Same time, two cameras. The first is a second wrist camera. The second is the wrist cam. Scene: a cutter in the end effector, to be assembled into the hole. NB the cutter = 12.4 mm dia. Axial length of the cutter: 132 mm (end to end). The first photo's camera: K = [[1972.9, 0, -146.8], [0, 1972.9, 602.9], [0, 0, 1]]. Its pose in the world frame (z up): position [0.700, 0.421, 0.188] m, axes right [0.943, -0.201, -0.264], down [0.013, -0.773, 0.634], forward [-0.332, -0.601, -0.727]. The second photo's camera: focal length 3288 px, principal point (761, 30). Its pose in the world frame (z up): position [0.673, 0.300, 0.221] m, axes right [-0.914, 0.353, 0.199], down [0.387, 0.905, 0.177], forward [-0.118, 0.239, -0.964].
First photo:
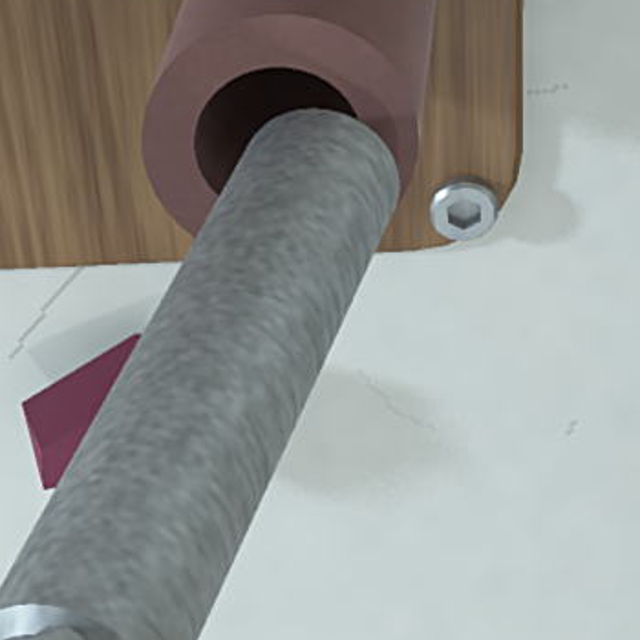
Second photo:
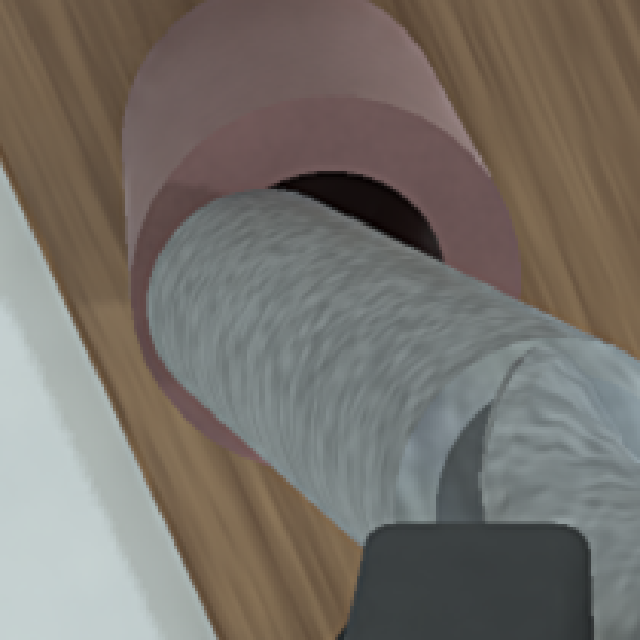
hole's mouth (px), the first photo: (277, 144)
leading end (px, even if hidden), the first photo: (324, 171)
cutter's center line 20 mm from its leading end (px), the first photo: (250, 317)
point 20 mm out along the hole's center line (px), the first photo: (247, 273)
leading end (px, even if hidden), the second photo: (257, 298)
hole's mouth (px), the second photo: (328, 285)
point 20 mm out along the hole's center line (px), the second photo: (357, 386)
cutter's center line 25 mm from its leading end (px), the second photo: (358, 367)
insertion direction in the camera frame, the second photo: [-0.20, -0.18, 0.96]
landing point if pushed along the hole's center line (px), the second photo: (255, 289)
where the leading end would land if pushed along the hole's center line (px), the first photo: (326, 158)

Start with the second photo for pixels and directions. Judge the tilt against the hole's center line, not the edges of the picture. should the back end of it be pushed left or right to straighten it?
left

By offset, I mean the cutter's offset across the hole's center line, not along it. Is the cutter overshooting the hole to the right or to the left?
left

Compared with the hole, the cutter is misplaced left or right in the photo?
Left

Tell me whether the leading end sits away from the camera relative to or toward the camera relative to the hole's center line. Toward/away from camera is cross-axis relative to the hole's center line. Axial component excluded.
toward

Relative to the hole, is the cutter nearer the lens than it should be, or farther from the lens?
Nearer

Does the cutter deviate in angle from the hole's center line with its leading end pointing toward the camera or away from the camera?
away
